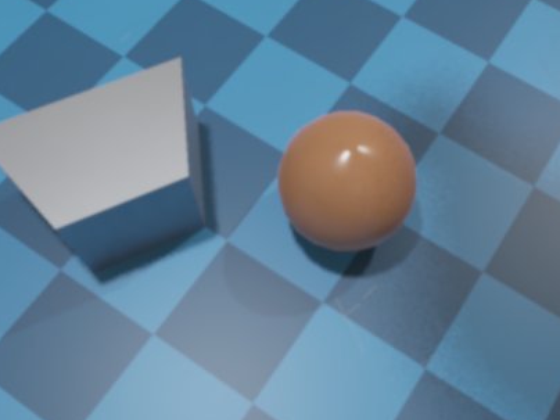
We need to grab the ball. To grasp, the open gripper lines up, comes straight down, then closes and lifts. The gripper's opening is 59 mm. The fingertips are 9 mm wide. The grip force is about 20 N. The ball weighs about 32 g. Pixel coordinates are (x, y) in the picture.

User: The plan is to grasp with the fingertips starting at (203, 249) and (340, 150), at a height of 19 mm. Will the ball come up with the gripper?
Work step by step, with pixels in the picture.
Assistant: Way in: a finger hits the ball at (354, 120).
Answer: No
